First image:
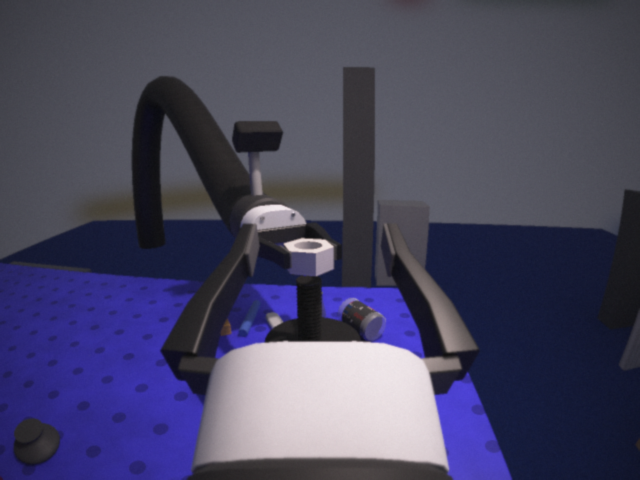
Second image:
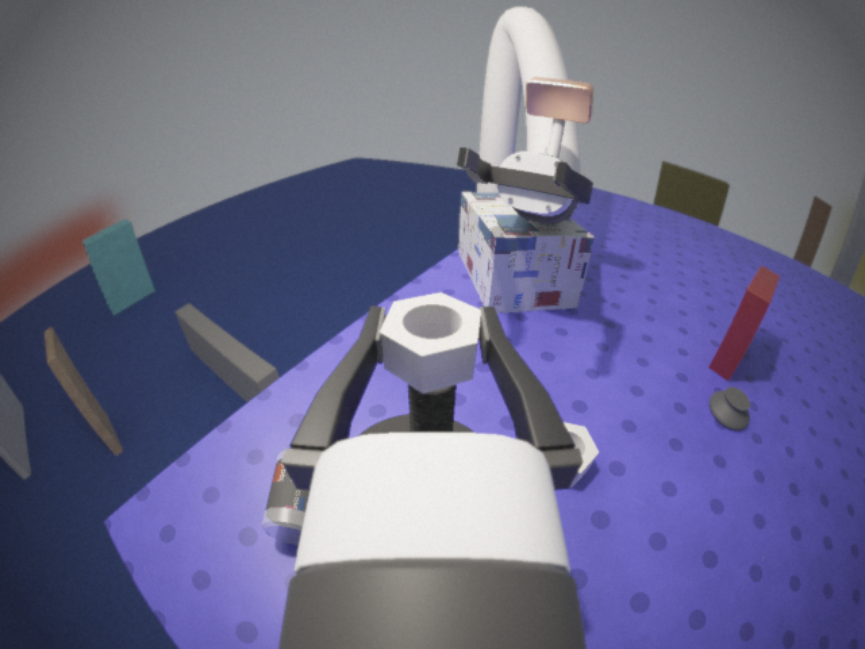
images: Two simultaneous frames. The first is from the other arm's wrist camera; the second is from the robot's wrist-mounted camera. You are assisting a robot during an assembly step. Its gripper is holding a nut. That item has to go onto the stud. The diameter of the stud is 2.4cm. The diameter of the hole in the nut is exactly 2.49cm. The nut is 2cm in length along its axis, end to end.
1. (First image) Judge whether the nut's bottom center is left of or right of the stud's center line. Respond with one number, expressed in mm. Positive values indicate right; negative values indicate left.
0.0
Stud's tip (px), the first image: [308, 279]
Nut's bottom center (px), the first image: [308, 267]
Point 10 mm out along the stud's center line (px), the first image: [308, 268]
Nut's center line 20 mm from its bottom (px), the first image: [308, 245]
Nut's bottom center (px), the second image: [432, 357]
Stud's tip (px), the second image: [432, 375]
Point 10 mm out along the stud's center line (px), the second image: [432, 359]
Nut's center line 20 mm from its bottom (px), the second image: [432, 321]
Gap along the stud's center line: 11.1 mm
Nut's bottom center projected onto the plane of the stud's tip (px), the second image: [432, 375]
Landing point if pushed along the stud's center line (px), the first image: [308, 279]
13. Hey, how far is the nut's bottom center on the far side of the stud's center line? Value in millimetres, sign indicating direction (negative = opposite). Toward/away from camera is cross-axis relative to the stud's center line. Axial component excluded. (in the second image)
-0.2
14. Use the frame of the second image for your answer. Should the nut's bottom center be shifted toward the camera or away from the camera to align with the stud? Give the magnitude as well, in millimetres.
Away, 0.2 mm
